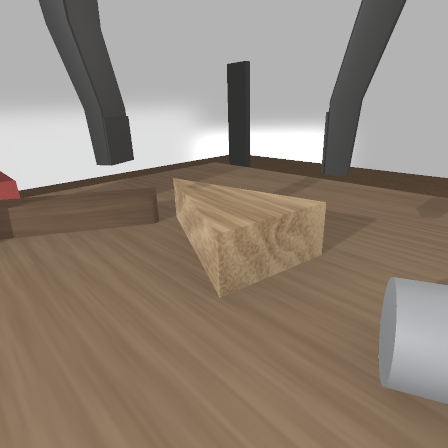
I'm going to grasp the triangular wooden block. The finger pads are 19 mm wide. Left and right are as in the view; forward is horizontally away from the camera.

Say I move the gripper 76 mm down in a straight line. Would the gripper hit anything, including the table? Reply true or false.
true
